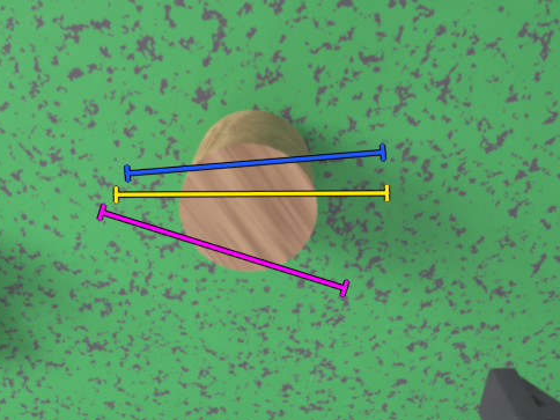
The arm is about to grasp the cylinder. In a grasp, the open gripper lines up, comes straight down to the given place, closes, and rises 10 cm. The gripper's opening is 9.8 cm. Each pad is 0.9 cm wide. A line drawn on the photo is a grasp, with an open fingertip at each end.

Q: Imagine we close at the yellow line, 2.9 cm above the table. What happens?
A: It's held firmly, and lifts cleanly.
